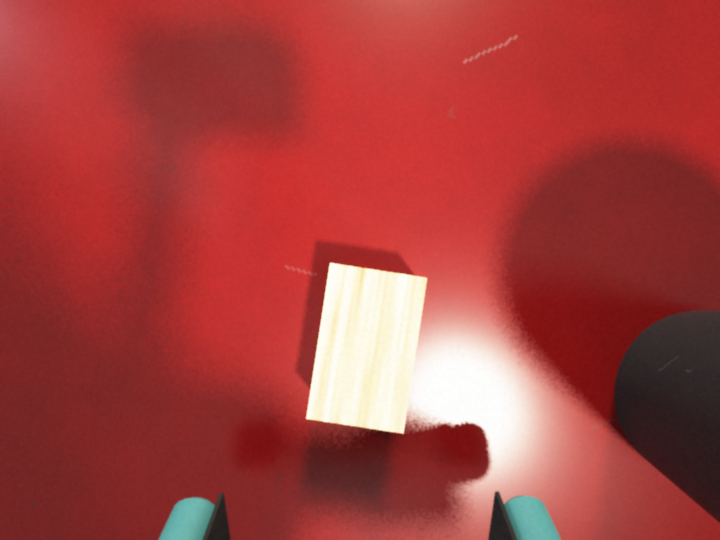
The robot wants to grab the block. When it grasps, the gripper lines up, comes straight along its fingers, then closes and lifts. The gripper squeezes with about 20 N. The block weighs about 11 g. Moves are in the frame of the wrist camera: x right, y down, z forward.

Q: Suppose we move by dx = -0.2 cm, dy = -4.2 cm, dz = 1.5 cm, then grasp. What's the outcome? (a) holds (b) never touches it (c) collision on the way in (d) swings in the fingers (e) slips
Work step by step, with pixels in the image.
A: Open fingertips: [239, 330] and [467, 329]
Their height above the table: 0.6 cm
Way in: clear.
The fingers overlap it by 1.7 cm from their tips.
Width at the pads: 2.5 cm
Once gripped, the pads press on it head-on.
Weight: about 11 g
Center of mass: [366, 341]
The pads can hold that.
Answer: a
